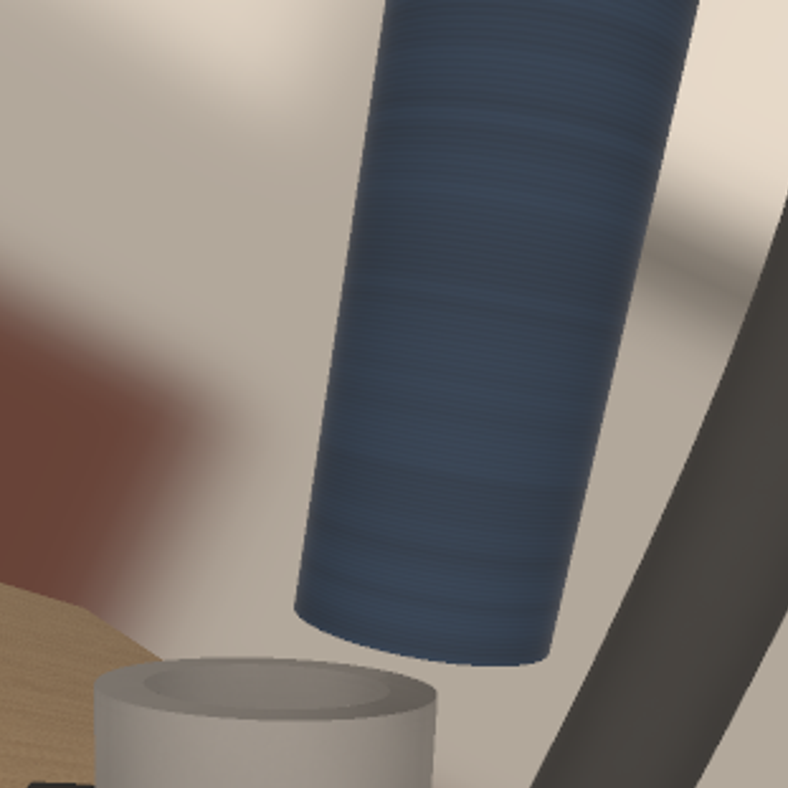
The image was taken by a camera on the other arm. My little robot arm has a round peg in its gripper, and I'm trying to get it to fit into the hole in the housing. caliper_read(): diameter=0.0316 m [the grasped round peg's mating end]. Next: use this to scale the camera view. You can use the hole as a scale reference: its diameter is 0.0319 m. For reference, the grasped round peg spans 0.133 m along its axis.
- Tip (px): (421, 626)
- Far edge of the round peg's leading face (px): (416, 599)
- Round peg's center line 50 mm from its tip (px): (505, 182)
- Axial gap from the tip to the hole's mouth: 9.2 mm
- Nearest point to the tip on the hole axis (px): (269, 613)
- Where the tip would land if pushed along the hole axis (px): (416, 700)
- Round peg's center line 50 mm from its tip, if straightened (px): (448, 186)

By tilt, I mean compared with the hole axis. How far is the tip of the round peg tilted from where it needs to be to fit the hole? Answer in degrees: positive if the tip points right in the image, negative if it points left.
-7°

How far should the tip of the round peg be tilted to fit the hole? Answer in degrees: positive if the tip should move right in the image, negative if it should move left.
+7°

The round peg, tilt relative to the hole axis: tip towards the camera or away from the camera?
Away

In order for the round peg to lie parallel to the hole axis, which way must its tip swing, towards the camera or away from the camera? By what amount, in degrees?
Towards, 6 degrees

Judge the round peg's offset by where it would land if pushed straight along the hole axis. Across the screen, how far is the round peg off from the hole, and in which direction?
19.1 mm to the right

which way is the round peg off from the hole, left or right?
right

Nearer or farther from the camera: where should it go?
farther

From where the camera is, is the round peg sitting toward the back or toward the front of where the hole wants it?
front
